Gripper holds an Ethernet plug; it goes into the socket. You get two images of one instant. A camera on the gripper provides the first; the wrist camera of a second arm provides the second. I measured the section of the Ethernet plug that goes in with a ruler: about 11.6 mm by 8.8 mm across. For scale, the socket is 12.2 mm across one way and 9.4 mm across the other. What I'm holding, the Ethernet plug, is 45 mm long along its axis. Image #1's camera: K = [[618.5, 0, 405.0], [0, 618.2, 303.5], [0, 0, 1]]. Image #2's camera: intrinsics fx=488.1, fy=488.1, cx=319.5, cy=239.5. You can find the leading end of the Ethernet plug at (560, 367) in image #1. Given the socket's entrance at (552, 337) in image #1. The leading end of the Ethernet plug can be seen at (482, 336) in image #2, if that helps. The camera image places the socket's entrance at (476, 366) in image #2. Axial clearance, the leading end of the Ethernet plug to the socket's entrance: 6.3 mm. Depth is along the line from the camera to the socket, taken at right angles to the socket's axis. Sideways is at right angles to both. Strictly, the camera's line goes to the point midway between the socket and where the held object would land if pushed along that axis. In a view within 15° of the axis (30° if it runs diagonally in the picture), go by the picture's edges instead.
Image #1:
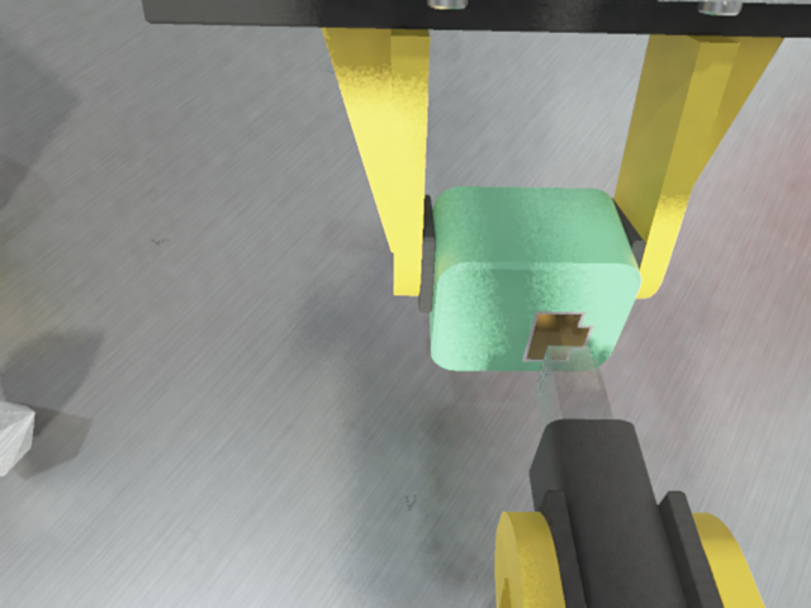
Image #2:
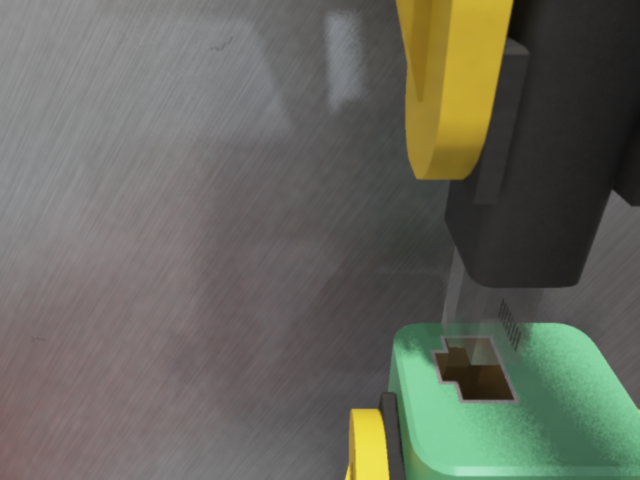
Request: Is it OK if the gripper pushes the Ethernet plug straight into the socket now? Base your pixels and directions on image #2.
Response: Yes. It's lined up and straight, so push it straight in.
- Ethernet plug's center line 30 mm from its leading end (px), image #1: (599, 549)
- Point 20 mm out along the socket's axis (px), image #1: (575, 440)
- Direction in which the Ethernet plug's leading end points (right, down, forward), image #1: [0.00, -0.74, 0.68]
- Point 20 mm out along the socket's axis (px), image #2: (503, 257)
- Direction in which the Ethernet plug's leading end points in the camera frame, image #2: [0.00, 0.85, 0.53]
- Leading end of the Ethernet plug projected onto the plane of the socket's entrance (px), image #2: (475, 366)
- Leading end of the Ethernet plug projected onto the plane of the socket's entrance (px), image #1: (554, 337)
